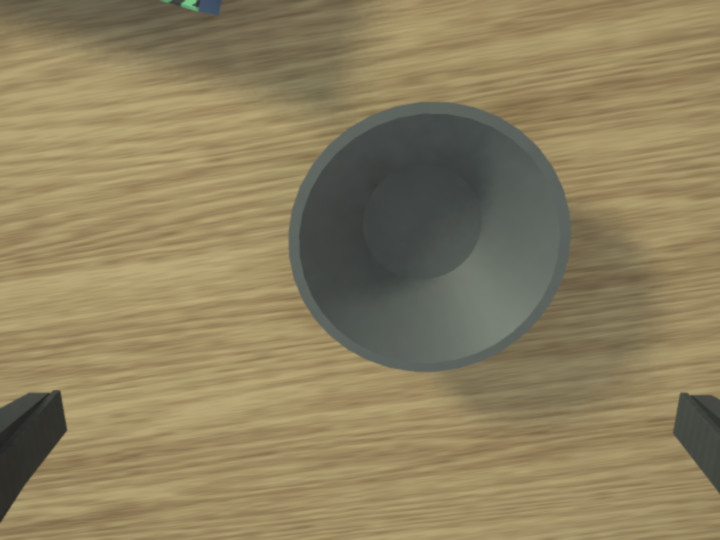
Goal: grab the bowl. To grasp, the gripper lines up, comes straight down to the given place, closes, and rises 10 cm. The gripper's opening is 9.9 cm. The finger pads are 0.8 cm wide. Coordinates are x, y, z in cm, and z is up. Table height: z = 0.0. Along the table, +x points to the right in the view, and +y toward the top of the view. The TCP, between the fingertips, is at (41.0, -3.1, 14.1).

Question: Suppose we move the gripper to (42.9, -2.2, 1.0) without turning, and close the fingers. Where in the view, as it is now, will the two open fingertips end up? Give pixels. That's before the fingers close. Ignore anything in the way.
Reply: (281, 186) and (568, 186)

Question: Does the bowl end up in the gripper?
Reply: Yes

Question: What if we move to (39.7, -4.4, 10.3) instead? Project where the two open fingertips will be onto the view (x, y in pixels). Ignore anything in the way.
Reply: (89, 369) and (534, 371)

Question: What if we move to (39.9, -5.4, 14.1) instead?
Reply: (25, 523) and (594, 527)

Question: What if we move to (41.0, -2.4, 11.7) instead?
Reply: (113, 313) and (626, 314)
